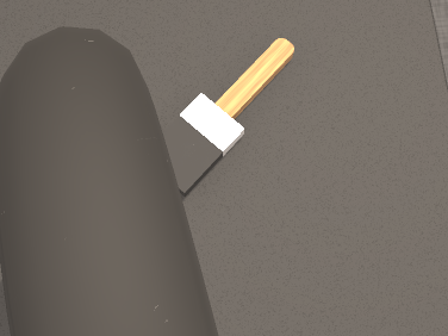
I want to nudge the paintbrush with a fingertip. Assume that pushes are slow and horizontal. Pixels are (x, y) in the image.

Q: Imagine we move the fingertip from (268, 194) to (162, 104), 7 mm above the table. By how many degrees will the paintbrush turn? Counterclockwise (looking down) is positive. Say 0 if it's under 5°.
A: -45
